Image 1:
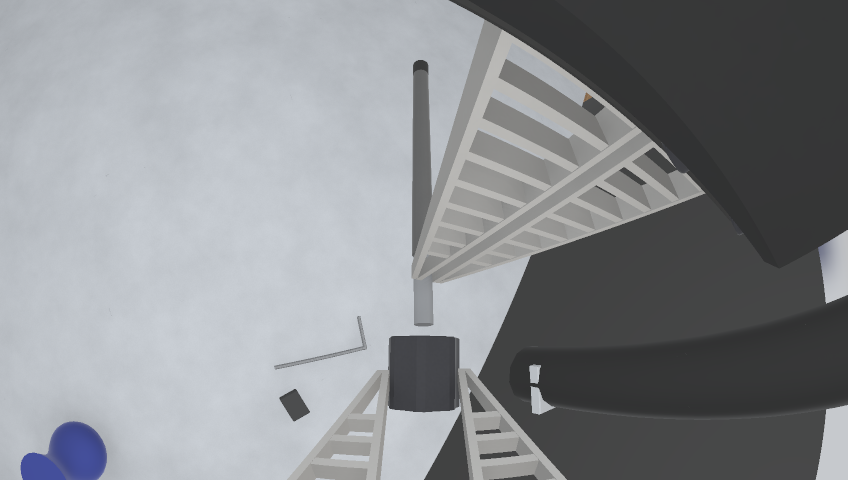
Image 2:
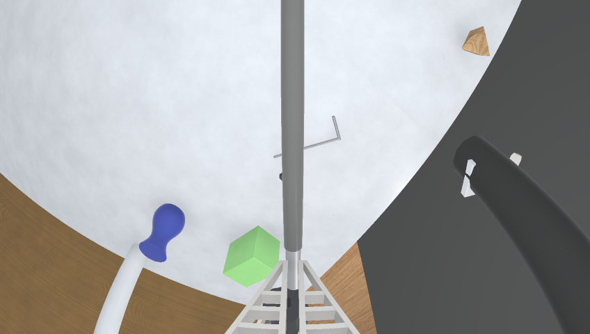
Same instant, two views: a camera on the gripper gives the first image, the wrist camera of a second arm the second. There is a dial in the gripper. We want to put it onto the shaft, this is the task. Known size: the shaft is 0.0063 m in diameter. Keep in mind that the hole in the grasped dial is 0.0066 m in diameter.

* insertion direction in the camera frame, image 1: [-0.01, -0.91, 0.42]
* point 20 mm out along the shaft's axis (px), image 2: x=293, y=309
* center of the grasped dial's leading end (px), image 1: x=423, y=337
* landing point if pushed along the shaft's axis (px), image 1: x=423, y=320
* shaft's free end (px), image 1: x=423, y=324
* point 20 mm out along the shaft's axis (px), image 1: x=424, y=386
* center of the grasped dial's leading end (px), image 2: x=285, y=302
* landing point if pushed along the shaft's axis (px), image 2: x=285, y=295
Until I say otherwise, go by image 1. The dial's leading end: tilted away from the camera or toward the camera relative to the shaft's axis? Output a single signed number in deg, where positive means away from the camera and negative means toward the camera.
-6
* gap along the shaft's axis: 5.5 mm
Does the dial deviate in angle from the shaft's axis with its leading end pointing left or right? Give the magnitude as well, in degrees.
1° right
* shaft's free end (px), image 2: x=293, y=285
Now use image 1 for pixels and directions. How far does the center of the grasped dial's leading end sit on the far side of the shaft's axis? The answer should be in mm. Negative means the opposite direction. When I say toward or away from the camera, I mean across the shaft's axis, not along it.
-7.3
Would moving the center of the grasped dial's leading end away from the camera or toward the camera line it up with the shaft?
away
